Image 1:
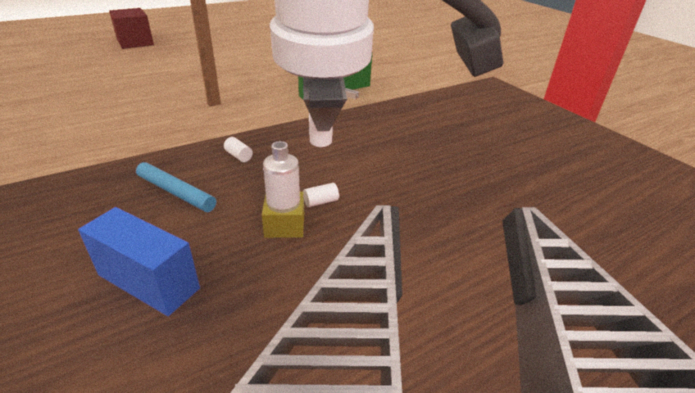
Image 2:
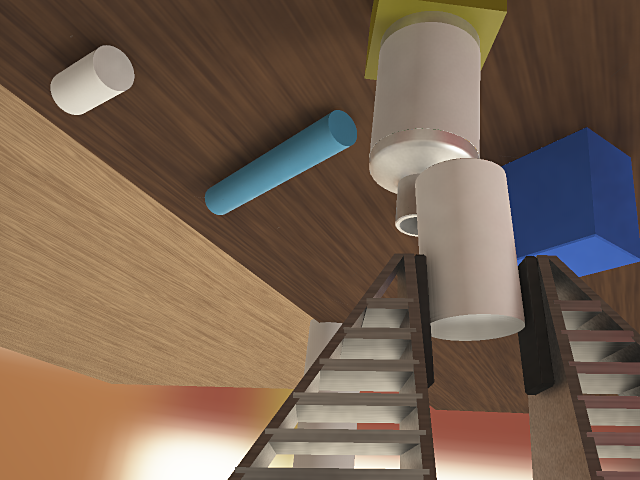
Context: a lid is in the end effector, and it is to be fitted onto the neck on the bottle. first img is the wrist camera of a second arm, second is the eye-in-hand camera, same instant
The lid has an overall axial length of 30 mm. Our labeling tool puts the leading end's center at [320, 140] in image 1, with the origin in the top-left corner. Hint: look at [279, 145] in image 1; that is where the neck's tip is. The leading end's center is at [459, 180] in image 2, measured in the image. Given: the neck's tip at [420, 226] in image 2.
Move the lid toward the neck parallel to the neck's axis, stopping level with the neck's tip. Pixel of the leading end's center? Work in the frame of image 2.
[460, 157]
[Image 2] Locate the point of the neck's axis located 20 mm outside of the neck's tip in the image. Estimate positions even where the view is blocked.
[416, 302]
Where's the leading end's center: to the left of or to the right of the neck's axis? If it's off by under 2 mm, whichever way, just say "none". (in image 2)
Right
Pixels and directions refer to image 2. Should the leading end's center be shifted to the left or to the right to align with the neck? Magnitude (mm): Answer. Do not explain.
Left, 8.2 mm
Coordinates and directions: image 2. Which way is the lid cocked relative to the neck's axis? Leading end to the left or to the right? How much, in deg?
Left, 6 degrees
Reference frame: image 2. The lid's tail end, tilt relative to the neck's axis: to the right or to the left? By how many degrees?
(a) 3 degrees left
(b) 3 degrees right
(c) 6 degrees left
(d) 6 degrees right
d
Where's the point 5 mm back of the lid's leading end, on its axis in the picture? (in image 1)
[320, 135]
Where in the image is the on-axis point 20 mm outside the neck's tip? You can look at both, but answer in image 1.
[278, 122]
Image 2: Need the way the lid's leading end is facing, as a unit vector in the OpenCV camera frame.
[0.01, -0.92, 0.40]
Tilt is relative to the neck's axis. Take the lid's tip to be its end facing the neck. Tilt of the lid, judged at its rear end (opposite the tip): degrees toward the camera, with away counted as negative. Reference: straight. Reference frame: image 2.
-2°
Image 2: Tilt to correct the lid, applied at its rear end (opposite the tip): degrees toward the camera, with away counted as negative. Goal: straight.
2°
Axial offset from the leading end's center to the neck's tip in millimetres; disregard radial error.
5.2 mm
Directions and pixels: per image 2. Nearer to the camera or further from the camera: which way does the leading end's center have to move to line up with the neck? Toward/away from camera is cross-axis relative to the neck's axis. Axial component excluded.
Further
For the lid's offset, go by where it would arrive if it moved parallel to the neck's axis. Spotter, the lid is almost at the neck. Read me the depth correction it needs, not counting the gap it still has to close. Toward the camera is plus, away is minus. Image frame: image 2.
-31.5 mm
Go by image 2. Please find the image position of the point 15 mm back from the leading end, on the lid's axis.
[466, 250]
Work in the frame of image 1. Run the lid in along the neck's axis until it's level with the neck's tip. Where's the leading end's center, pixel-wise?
[320, 146]
